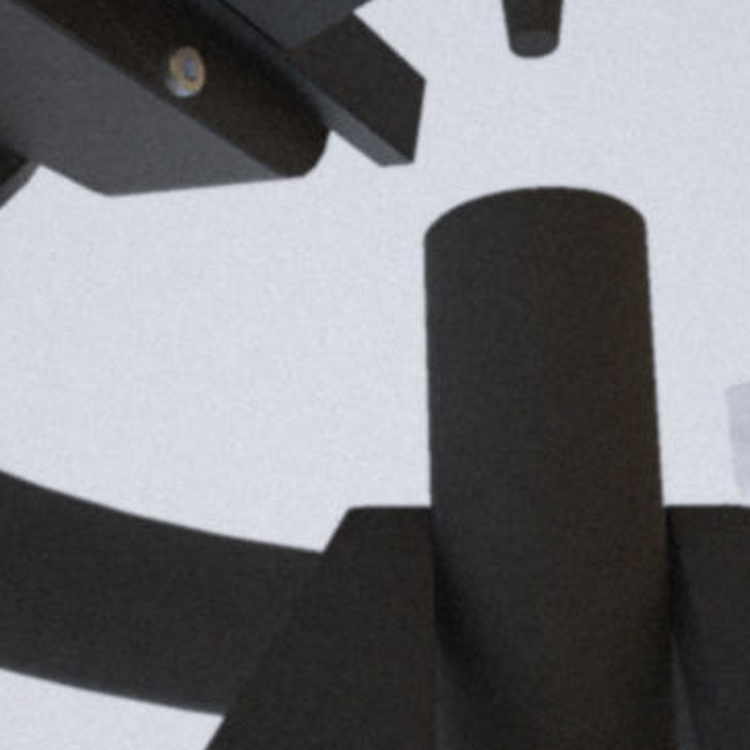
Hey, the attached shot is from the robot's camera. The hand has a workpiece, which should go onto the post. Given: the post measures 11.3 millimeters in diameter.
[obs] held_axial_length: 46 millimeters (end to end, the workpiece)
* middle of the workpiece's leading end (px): (533, 233)
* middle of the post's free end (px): (533, 45)
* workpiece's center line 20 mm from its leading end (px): (546, 526)
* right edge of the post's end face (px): (559, 43)
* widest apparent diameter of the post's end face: 51 px
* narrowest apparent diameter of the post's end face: 28 px
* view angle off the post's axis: 58°
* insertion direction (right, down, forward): [0.00, -0.98, 0.18]
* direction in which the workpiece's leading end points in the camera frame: [-0.02, -0.98, 0.18]
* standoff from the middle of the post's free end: 12.3 mm
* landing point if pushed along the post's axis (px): (529, 66)
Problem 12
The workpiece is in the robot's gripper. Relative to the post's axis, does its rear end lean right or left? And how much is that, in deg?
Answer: 1° right
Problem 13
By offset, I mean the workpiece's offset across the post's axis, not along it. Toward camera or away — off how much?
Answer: 2.6 mm away from the camera.
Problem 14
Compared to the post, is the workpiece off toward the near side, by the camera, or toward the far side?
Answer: Toward the far side, 2.6 mm.
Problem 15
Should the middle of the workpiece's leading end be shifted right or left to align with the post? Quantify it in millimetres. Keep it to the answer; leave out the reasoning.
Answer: 0.3 mm right
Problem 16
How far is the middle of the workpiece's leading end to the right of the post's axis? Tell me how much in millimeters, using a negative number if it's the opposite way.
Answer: -0.3
